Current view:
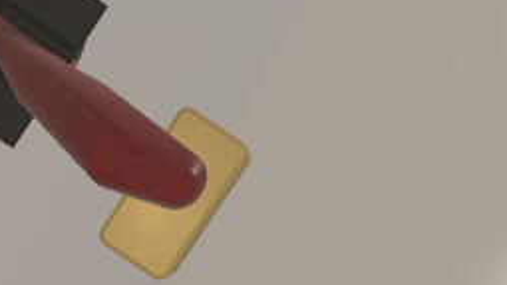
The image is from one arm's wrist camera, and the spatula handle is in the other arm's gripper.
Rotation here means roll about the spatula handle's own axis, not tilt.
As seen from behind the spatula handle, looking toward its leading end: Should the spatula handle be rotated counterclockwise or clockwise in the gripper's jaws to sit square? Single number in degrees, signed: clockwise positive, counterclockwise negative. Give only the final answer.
-13
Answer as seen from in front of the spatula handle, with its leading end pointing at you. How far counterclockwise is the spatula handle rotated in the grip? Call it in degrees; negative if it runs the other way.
13
